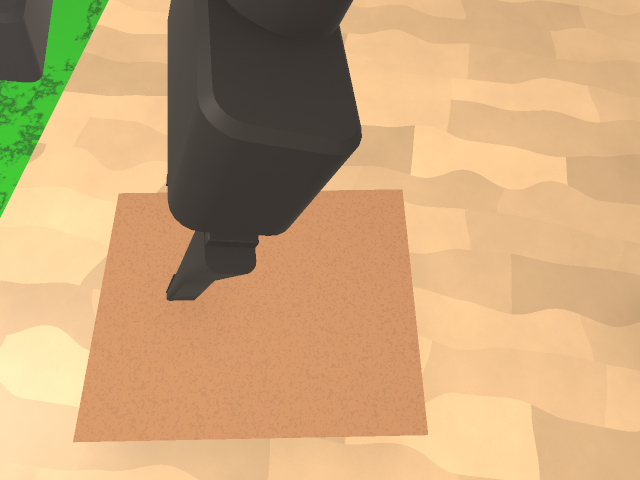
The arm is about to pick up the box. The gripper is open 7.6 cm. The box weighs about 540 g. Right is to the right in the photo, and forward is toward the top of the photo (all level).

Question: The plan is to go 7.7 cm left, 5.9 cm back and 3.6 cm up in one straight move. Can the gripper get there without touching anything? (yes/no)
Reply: yes
